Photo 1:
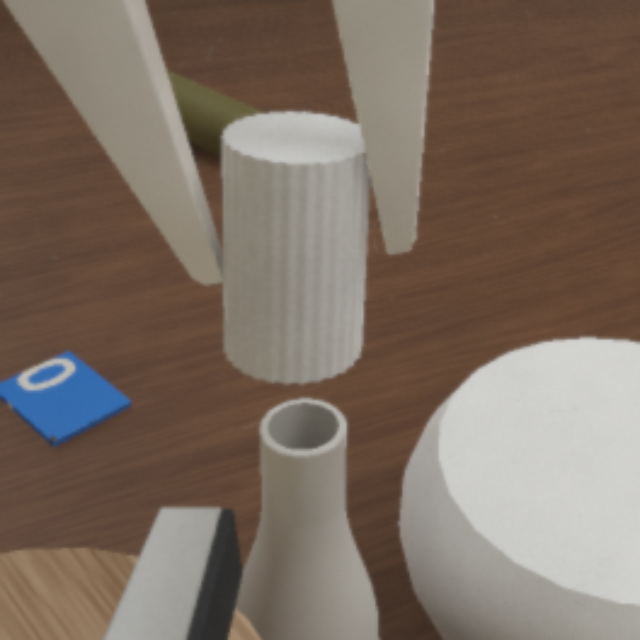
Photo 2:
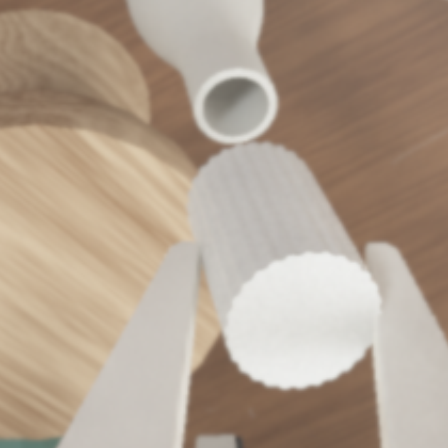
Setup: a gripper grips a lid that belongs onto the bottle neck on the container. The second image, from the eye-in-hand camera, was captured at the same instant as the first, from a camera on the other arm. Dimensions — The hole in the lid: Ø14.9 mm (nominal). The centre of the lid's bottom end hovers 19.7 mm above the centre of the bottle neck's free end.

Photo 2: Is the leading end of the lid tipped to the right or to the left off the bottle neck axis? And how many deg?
left, 3°

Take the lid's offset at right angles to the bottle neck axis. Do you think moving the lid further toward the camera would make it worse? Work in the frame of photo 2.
No

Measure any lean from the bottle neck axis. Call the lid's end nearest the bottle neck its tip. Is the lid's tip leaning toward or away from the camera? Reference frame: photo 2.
It's leaning away from the camera.

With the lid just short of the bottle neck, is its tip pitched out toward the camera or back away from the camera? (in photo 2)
Back away from the camera
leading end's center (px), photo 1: [293, 346]
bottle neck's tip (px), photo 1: [303, 425]
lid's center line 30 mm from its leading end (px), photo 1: [298, 150]
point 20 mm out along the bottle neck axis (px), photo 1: [303, 322]
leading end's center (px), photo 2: [251, 201]
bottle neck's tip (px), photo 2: [236, 107]
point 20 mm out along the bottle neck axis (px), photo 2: [259, 171]
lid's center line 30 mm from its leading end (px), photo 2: [300, 313]
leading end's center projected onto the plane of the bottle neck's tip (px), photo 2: [229, 137]
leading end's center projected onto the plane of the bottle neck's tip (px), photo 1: [294, 449]

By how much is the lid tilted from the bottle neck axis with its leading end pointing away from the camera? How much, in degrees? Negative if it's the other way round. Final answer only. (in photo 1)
-6
